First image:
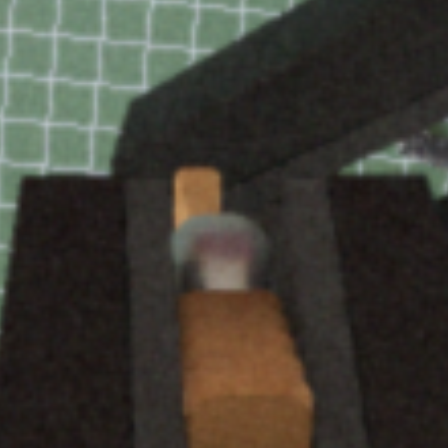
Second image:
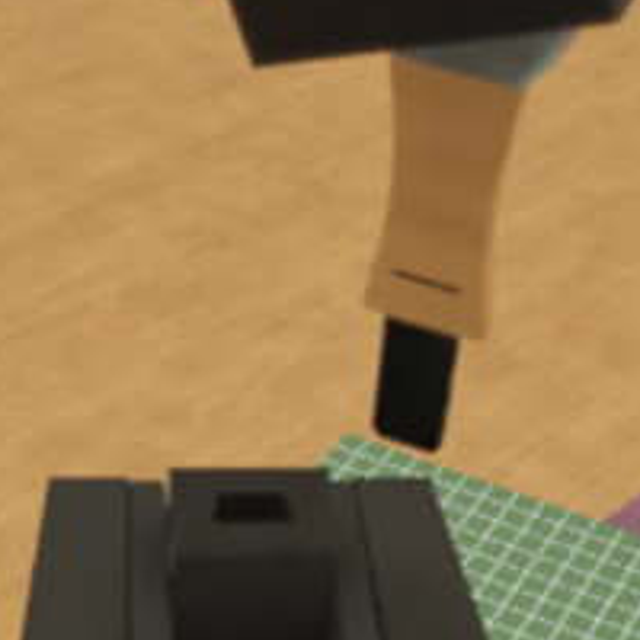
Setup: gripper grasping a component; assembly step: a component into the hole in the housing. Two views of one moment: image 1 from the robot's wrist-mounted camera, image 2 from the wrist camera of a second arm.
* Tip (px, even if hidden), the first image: (189, 194)
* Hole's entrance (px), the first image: (303, 283)
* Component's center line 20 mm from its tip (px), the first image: (207, 275)
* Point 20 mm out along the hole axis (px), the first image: (336, 374)
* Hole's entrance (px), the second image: (252, 505)
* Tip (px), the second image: (410, 436)
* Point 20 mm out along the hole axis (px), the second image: (271, 219)
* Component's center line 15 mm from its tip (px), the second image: (440, 227)
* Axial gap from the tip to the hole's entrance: 2.0 mm
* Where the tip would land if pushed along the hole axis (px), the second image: (406, 462)
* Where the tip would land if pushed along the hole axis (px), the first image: (187, 187)

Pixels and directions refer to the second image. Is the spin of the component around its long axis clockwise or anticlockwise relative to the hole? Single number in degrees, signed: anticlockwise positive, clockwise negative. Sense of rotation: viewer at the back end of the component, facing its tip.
-28

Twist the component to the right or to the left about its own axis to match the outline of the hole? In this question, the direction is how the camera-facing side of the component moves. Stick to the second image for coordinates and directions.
Right

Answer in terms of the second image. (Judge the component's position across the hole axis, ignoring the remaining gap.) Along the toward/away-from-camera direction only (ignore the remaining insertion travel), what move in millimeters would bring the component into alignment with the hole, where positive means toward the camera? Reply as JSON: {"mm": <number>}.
{"mm": 5.3}

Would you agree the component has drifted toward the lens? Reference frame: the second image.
No

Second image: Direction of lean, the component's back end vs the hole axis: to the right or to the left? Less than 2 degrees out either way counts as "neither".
neither

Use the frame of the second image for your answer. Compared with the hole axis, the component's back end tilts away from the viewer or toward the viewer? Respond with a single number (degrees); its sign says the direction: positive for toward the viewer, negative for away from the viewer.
0

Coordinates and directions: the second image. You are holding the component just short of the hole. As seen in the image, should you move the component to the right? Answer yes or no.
No

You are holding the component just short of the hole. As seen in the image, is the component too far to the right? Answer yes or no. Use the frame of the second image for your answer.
Yes
